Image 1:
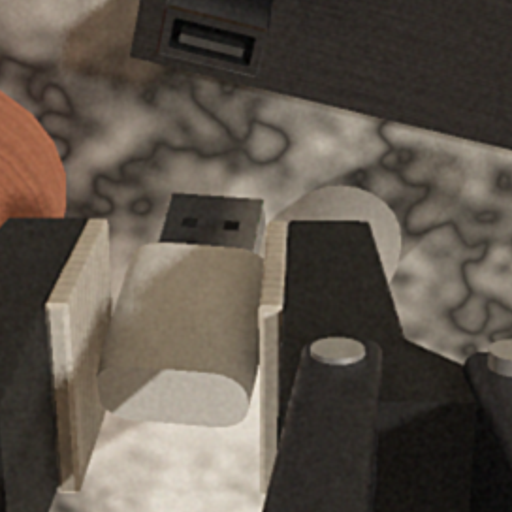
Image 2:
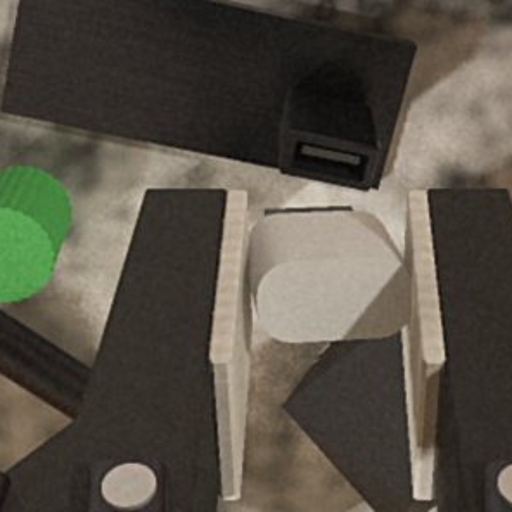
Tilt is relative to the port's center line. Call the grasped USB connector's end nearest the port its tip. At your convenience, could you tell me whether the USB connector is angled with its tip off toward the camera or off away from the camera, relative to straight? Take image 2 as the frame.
Away
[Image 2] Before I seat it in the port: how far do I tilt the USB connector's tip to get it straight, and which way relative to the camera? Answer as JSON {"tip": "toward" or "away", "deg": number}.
{"tip": "toward", "deg": 8.8}
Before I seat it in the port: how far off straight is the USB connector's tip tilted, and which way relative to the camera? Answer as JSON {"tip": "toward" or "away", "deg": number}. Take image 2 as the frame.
{"tip": "away", "deg": 8.8}
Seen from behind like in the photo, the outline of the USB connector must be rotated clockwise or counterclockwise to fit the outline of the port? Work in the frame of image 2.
clockwise
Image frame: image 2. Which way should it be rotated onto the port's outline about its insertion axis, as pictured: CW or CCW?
CW
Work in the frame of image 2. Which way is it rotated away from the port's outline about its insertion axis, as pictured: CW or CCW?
CCW
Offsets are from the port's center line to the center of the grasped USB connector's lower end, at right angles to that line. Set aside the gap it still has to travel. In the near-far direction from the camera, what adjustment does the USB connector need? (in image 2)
Move it farther from the camera.
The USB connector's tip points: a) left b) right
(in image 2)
a
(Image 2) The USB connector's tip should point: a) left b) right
b
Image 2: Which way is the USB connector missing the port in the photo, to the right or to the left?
It's missing it to the left.
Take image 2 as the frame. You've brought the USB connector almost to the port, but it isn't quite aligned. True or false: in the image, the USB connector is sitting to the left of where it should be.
True
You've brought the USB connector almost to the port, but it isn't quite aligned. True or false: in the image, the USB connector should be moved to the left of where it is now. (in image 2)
False
